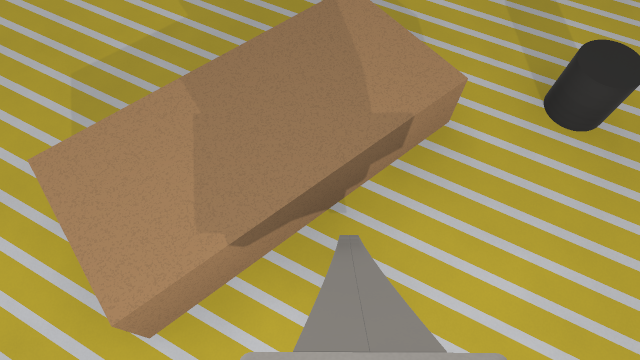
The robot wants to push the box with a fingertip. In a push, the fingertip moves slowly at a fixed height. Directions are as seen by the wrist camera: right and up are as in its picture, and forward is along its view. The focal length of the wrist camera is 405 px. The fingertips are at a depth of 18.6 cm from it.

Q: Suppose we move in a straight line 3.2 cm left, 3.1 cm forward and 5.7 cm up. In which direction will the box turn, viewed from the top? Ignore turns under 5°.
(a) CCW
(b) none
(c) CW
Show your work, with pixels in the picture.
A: The push goes from [348, 241] to [283, 127].
In the picture, it goes mostly up.
The center of mass is at [263, 138]. Projected to the push's height, it's at [264, 143].
The push's line passes right of the center of mass.
Pushing up, right of the center of mass, turns it counterclockwise.
Answer: a
